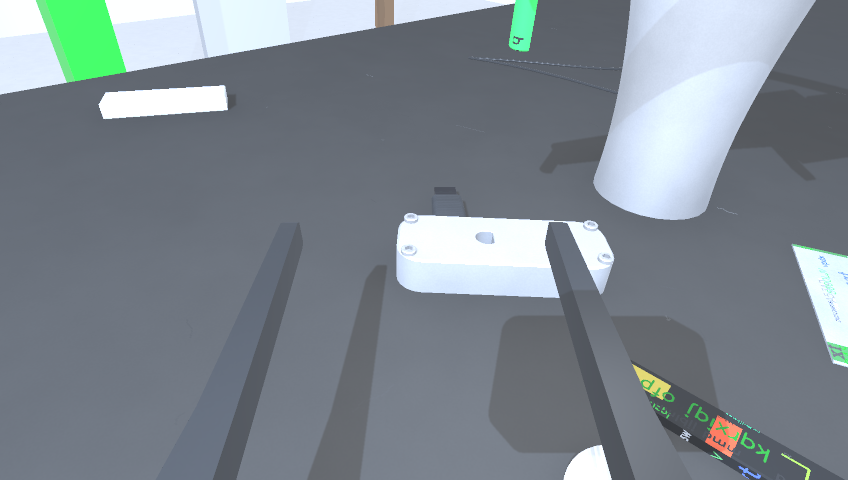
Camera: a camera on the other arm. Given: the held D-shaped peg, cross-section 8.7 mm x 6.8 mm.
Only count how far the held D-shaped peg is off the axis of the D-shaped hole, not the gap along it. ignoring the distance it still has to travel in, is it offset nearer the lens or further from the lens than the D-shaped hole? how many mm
nearer the lens, 2.3 mm

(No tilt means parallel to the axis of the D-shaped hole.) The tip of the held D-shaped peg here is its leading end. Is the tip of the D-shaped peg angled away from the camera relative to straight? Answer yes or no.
yes
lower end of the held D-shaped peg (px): [521, 47]
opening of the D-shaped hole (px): [486, 237]
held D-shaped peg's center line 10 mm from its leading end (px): [526, 17]
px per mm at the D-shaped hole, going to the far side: 1.3
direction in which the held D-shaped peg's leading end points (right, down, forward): [-0.04, 0.75, 0.66]
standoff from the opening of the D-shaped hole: 82.1 mm
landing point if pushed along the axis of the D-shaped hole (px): [492, 240]
